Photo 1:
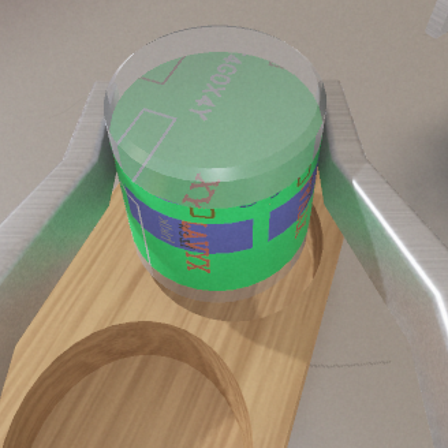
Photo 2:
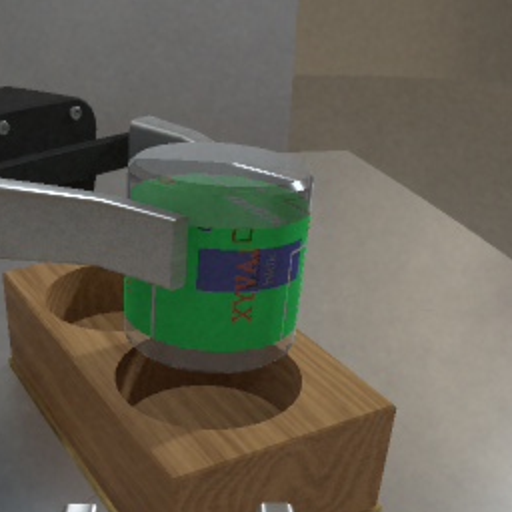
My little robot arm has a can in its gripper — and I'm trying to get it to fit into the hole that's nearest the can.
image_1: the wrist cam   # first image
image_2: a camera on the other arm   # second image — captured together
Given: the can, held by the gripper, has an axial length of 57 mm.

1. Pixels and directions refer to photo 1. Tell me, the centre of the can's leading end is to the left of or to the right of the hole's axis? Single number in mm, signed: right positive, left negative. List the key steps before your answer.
Bottom at (220,218), hole at (232,228)
Gap along the axis ≈ 11.4 mm
Pushed straight in, it lands at (219,238)
Its miss has a component of 12.4 px left
Scale that way ≈ 3.01 px/mm
Offset = 12.4 / 3.01 = 4.1 mm
So: -4.1

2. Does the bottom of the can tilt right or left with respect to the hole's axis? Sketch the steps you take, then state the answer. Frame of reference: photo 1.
Bottom at (220,218)
50 mm back along its center line: (216,106)
If it were straight, that would be at (227,106)
The difference has a component of 11.4 px left
At about 3.92 px/mm, that's 11.4 / 3.92 = 2.9 mm
Its back end leans asin(2.9 / 50) = 3° that way, so its bottom points right
So: Right

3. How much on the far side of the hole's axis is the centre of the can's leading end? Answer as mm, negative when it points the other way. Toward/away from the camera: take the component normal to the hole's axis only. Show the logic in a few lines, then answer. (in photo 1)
Photo 1: bottom at (220,218), hole at (232,228)
Photo 2: bottom at (208,334), hole at (208,374)
Let g be the gap along the axis, d the offset away from photo 1's camera, and s the offset to the right in photo 1
s ≈ -4.1 mm
In photo 1 it looks 2.5 mm out along the axis: 0.54 g + 0.84 d + 0.02 s = 2.5
In photo 2 it looks 12.8 mm out along the axis: 0.85 g - 0.34 d - 0.41 s = 12.8
Solving: g = 11.4 mm, d = -4.2 mm
So: -4.2

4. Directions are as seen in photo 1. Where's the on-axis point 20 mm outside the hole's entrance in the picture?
(235,192)

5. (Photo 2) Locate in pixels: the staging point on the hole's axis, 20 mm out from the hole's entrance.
(210,319)

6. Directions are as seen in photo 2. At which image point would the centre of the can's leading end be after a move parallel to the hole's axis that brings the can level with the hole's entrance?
(207,364)
